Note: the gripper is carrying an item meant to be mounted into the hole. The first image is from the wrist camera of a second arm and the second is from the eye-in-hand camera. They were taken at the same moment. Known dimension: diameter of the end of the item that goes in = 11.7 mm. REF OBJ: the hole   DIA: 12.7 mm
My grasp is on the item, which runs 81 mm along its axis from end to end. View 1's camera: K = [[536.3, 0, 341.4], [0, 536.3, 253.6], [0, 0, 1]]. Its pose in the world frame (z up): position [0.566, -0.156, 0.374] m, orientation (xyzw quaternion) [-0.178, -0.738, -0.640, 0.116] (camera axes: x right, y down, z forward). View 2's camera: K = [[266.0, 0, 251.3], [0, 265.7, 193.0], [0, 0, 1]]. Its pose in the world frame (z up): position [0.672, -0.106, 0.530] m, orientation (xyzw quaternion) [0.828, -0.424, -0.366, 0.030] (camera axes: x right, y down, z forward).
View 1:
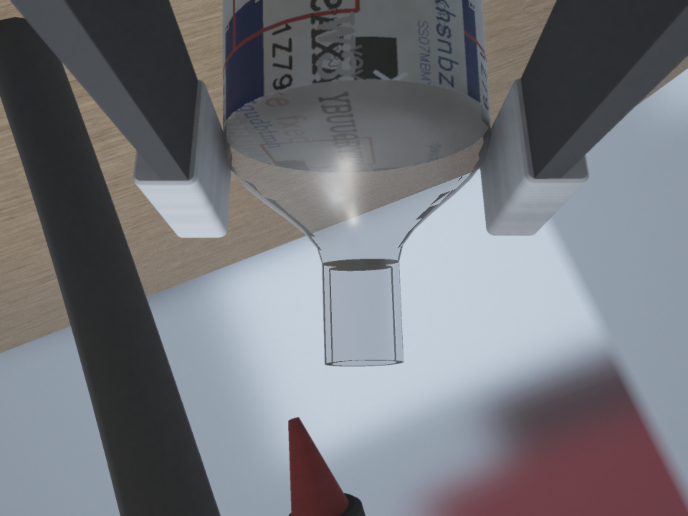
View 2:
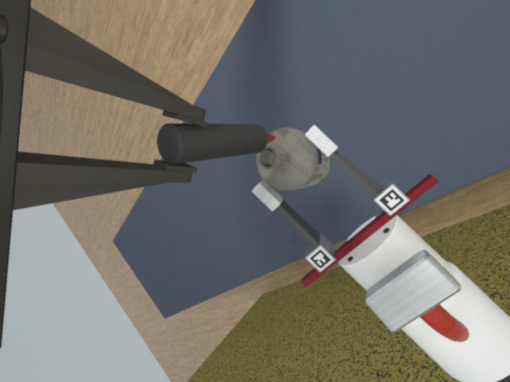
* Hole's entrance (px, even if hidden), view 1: [364, 362]
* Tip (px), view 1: [293, 419]
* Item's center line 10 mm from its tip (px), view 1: [307, 468]
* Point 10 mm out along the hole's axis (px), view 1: [365, 415]
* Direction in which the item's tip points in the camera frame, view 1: [-0.28, -0.96, 0.04]
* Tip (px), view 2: [274, 137]
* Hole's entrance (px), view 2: [268, 157]
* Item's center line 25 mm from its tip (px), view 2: [250, 139]
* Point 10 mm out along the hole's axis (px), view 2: [263, 156]
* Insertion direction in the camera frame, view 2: [0.40, -0.08, 0.91]
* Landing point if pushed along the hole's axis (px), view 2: [279, 139]
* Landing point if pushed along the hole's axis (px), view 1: [292, 364]
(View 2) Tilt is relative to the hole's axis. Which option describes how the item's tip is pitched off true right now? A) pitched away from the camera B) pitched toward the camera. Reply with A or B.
B
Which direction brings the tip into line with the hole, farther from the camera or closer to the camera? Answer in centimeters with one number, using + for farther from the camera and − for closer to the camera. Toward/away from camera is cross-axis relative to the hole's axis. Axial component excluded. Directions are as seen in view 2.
0.48
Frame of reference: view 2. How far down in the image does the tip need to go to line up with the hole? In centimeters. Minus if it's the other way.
1.37
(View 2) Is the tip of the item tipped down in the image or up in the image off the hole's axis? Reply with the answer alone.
Up
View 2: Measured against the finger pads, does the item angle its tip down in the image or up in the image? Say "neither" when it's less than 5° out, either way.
Up
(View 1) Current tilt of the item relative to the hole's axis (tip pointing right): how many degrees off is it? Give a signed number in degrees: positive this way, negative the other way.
-15
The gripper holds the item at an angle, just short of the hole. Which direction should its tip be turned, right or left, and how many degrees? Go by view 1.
Right, 15 degrees
